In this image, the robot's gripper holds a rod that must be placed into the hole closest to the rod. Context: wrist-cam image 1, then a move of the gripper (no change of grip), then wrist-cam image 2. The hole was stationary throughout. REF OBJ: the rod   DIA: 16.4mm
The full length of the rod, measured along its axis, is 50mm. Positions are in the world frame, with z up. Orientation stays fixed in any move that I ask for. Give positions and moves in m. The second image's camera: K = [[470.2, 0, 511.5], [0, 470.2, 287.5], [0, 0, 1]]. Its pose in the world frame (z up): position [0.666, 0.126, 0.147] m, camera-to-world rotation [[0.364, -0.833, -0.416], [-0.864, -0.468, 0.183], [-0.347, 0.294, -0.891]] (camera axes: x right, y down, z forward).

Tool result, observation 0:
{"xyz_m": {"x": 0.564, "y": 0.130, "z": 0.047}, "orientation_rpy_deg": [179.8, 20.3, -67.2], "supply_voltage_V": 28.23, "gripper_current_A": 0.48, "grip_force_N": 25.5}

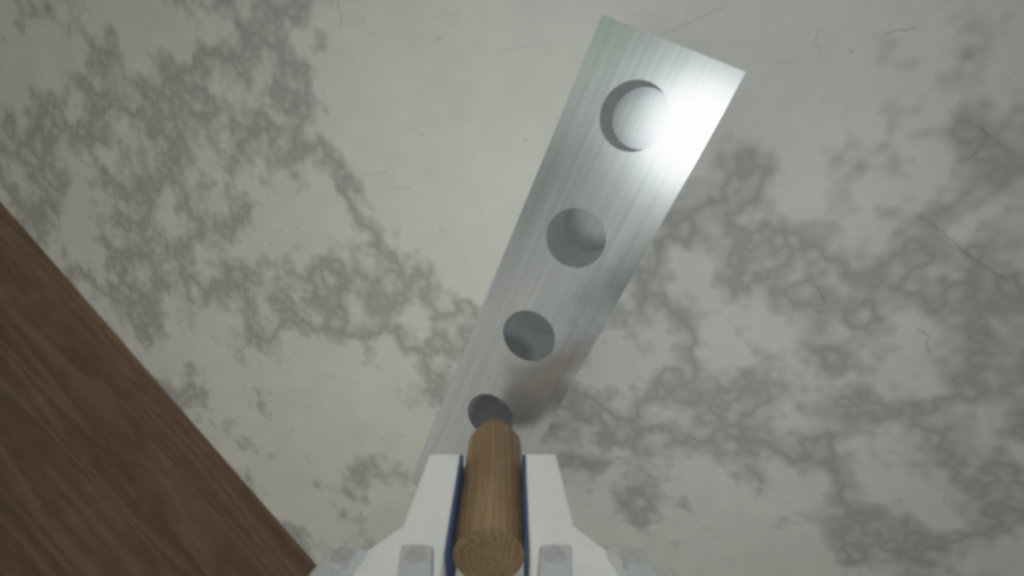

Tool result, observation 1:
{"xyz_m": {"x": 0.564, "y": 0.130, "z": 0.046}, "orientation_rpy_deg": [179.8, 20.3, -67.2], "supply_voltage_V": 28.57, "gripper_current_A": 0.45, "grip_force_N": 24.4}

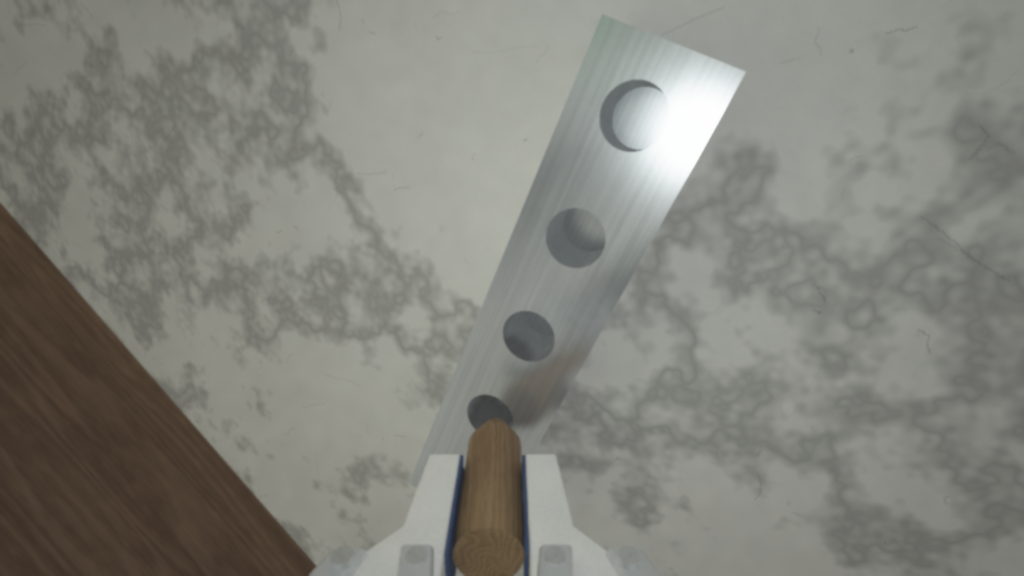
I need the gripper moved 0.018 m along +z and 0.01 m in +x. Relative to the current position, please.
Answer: {"x": 0.010, "y": 0.000, "z": 0.018}
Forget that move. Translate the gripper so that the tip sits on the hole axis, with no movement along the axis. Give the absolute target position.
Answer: {"x": 0.564, "y": 0.134, "z": 0.046}
